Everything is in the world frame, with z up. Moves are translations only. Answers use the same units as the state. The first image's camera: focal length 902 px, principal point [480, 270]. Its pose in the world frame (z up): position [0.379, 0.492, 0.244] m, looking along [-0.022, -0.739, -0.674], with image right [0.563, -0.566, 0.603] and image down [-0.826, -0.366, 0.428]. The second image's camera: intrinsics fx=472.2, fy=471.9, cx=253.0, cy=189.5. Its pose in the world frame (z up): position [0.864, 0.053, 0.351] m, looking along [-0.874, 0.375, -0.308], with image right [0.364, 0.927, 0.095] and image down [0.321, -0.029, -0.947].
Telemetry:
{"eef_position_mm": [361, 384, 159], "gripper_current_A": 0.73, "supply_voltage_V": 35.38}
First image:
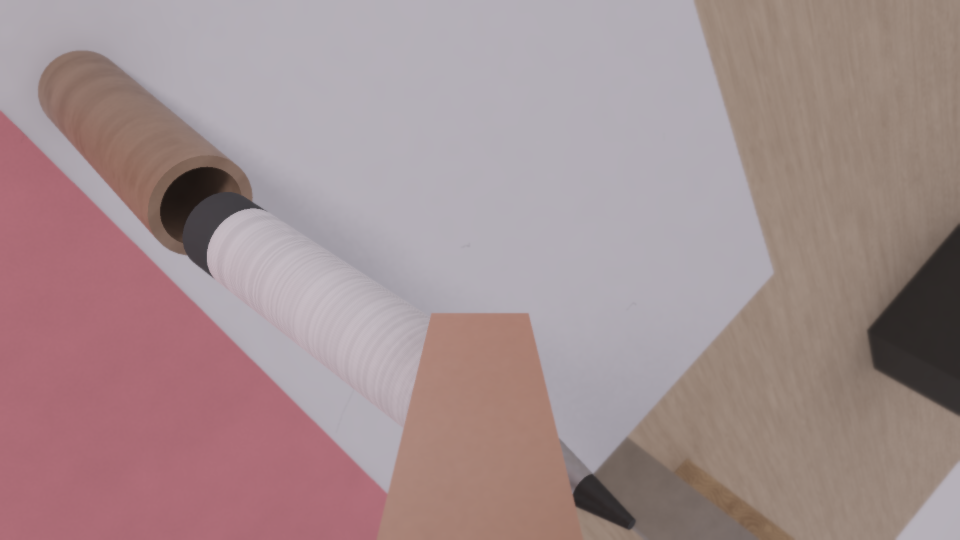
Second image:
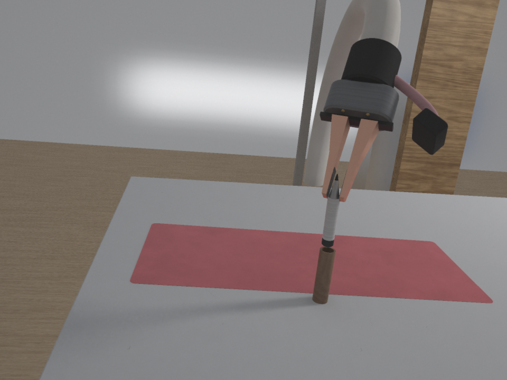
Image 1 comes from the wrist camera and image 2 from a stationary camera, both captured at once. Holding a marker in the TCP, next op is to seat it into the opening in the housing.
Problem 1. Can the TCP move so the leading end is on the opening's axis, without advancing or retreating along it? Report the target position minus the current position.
[1, 1, 0]
